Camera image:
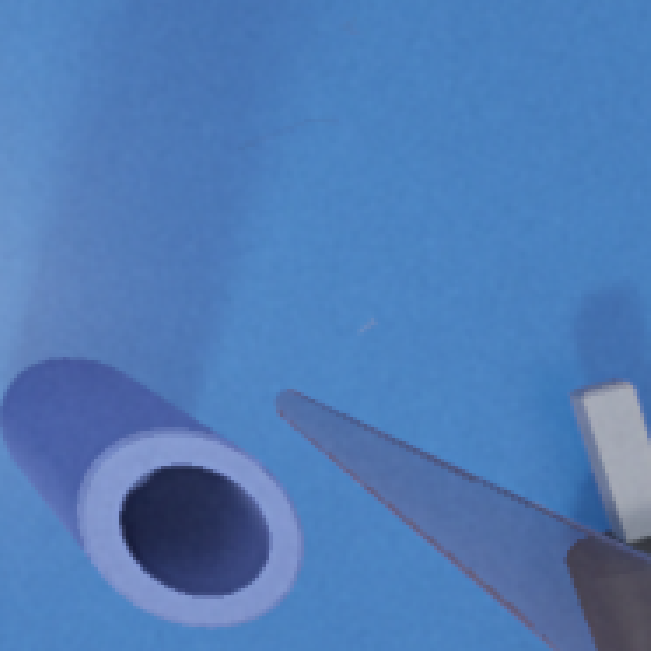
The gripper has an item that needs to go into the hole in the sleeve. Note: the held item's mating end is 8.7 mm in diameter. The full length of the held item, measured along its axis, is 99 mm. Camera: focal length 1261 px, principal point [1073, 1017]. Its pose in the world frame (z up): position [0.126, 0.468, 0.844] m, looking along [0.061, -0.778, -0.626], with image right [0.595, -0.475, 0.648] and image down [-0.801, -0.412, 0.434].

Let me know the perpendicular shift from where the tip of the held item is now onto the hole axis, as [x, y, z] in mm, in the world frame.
[-10.1, -7.0, 0.0]

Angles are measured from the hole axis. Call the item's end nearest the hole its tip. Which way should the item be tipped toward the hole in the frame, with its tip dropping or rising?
dropping

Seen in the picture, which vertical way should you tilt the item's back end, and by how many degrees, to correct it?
Up, 11°

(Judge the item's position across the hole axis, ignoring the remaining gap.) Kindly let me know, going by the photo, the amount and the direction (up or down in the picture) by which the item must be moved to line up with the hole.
Down, 12 mm

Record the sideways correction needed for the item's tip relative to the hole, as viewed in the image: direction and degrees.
Right, 9°

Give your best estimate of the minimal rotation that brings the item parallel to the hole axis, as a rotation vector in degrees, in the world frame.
[-15, 0, 0]

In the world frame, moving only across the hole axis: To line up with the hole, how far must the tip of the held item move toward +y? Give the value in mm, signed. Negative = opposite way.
-7

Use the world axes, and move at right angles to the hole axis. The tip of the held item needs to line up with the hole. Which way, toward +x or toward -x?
-x

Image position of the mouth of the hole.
[197, 532]

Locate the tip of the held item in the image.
[291, 405]

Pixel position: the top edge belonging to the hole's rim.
[172, 464]

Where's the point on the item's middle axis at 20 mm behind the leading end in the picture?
[485, 530]

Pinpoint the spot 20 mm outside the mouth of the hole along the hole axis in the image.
[262, 590]

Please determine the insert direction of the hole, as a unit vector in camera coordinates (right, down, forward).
[-0.65, -0.43, 0.63]

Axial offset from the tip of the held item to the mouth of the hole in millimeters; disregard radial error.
Hard to tell from nearly end-on: probably 18 to 31 mm. A look from the side would settle it.

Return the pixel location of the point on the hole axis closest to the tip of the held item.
[295, 620]

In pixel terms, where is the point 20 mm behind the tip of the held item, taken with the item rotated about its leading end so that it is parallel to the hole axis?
[399, 459]

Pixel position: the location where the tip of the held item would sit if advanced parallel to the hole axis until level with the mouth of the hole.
[188, 354]
